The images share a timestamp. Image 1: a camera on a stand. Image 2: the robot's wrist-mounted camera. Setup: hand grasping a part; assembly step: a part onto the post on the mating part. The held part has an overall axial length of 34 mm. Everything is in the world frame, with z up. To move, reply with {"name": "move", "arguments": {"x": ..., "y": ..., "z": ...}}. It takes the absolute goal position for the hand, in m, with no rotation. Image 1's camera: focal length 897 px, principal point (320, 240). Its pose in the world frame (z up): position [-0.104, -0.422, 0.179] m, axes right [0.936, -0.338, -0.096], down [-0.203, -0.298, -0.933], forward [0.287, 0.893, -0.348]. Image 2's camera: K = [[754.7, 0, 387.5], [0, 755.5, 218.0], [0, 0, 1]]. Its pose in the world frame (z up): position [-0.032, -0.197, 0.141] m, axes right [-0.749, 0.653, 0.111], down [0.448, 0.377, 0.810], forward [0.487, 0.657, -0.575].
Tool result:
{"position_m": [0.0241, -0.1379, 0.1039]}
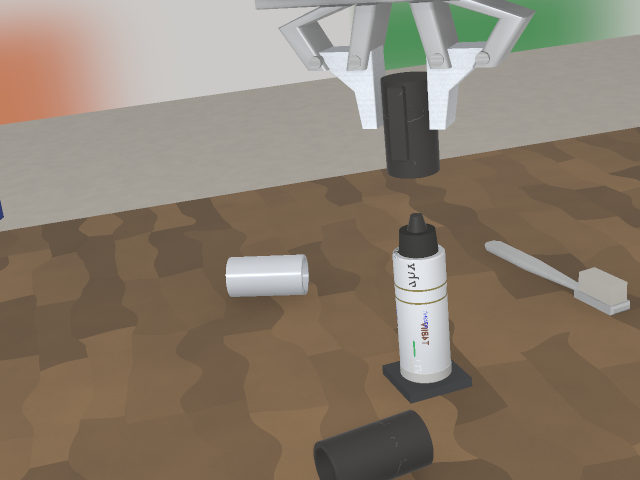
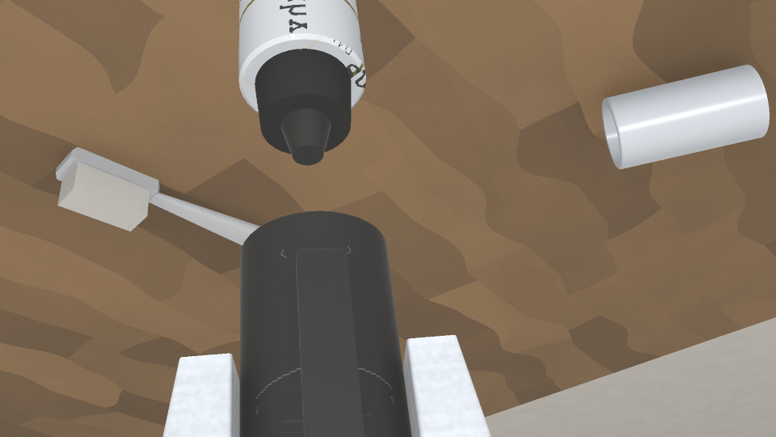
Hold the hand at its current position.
{"name": "move", "arguments": {"x": 0.0241, "y": -0.1379, "z": 0.1039}}
